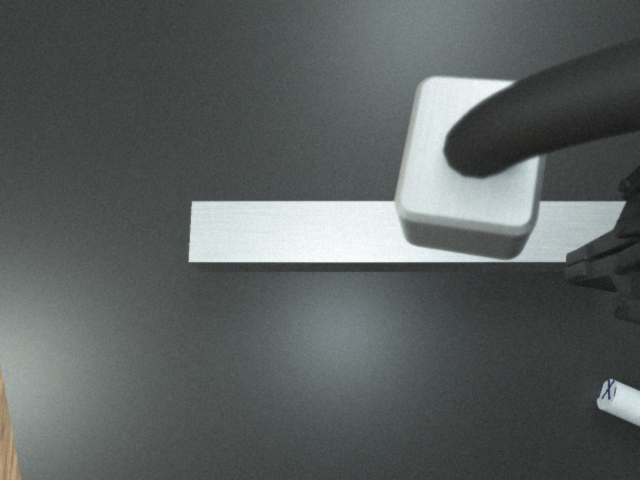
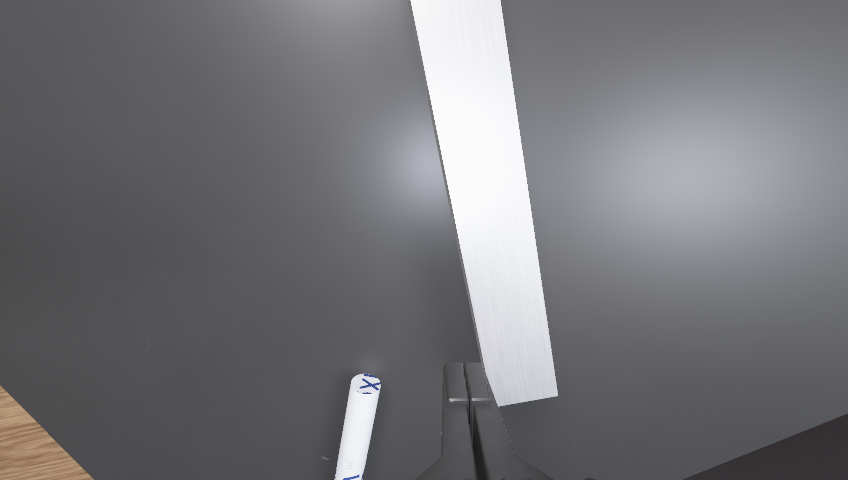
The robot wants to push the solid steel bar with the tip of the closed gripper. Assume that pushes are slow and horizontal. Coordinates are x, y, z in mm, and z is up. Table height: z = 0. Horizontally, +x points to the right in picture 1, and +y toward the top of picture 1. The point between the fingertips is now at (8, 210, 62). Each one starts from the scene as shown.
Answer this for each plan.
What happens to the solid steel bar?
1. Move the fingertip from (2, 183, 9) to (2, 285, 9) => It slides, and turns counterclockwise by about 35° (seen from above).
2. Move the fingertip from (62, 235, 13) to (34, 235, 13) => It slides along with almost no turn.
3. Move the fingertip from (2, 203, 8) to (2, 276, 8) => It slides, and turns counterclockwise by about 30° (seen from above).
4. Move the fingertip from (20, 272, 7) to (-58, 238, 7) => It slides, and turns clockwise by about 10° (seen from above).
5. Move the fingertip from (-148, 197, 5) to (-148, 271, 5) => It slides, and turns clockwise by about 25° (seen from above).
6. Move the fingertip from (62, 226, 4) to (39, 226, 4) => It slides along with almost no turn.
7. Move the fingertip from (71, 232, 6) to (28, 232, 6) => It slides along with almost no turn.
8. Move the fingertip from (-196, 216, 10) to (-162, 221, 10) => It slides along with almost no turn.
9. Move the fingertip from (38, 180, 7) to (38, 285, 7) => It slides, and turns counterclockwise by about 30° (seen from above).
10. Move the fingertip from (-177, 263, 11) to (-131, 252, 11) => It slides along with almost no turn.
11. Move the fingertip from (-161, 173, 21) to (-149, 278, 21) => It slides, and turns clockwise by about 25° (seen from above).
